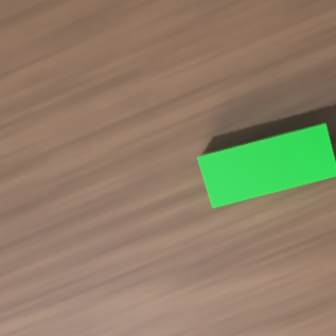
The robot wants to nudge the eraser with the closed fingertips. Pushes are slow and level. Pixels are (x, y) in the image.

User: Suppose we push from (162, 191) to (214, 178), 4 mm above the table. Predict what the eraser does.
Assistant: It slides along with almost no turn.
